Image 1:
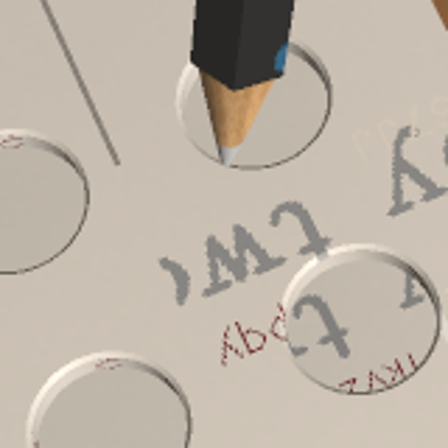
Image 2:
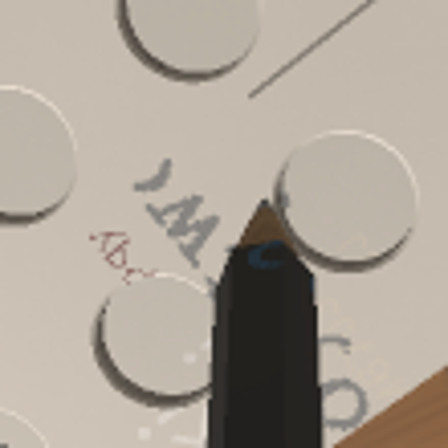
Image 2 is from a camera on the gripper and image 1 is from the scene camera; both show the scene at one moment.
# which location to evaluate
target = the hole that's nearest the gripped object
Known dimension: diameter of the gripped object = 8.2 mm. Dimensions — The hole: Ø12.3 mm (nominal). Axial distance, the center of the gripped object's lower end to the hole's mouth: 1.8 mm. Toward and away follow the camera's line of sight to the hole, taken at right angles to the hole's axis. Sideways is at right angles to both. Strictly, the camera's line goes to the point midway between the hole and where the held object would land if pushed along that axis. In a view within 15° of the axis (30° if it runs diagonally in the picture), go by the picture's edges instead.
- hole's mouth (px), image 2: (345, 202)
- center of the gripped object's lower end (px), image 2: (264, 202)

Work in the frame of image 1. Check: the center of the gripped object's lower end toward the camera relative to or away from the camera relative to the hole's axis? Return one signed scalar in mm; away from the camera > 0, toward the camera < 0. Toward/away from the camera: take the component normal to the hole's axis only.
-6

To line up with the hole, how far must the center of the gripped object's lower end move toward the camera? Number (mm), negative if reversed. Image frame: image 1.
-6
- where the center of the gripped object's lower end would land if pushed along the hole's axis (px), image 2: (268, 197)
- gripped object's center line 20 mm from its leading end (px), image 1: (243, 22)
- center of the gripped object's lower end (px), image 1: (226, 161)
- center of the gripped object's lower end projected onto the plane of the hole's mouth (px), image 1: (228, 170)
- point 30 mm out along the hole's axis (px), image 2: (292, 307)
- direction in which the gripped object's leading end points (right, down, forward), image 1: [-0.17, 0.48, 0.86]
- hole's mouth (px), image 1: (254, 97)

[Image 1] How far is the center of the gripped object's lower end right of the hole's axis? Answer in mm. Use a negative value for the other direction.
-3

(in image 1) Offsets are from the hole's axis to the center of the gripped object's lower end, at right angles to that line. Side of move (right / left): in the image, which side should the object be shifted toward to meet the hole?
Right
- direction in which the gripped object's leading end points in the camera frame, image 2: [-0.01, -0.41, 0.91]

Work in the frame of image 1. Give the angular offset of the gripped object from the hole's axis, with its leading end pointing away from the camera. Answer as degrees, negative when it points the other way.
-5

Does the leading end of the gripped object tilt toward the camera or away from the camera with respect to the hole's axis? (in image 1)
toward

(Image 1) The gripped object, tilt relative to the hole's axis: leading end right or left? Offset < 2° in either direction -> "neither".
left

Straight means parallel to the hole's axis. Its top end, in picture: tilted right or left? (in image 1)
right
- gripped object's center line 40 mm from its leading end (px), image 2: (264, 425)
